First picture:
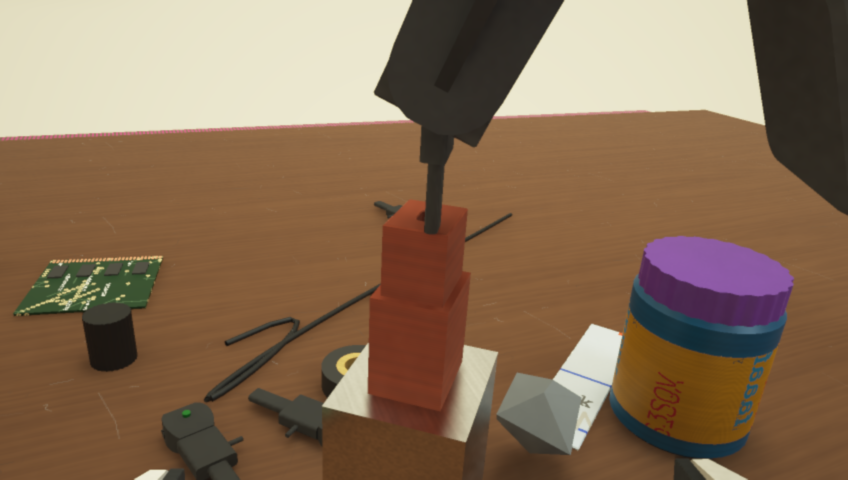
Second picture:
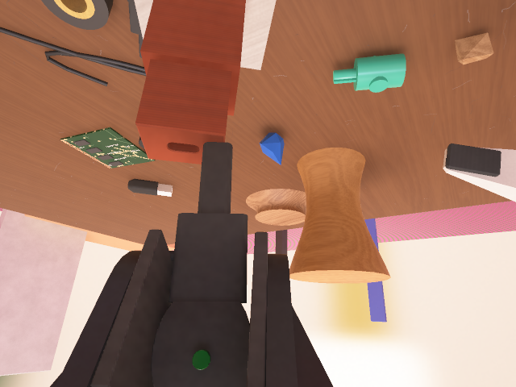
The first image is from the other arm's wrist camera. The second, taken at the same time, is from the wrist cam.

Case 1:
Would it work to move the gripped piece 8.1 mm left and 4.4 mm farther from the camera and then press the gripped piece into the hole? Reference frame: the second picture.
No. Swing the gripped piece's back end 2 degrees left, pivoting on its tip. Turn it 7 degrees clockwise, as seen from its back end. Then make that move, and slide it straight in.

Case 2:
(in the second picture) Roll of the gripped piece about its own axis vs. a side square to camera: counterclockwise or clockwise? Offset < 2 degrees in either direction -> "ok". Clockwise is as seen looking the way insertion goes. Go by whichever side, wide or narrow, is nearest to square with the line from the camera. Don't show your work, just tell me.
Counterclockwise
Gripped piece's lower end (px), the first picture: [432, 228]
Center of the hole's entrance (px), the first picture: [427, 215]
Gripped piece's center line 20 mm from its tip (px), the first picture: [437, 145]
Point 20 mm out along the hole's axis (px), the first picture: [432, 135]
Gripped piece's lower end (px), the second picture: [218, 145]
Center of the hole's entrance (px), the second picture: [183, 148]
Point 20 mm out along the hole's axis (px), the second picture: [171, 226]
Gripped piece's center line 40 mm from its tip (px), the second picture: [207, 328]
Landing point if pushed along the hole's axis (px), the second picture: [218, 144]
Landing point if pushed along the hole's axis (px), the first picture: [432, 229]

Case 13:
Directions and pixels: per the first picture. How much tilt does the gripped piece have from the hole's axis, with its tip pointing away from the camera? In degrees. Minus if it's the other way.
2

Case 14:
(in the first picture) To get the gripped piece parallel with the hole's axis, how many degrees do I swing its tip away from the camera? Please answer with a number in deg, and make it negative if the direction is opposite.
-2
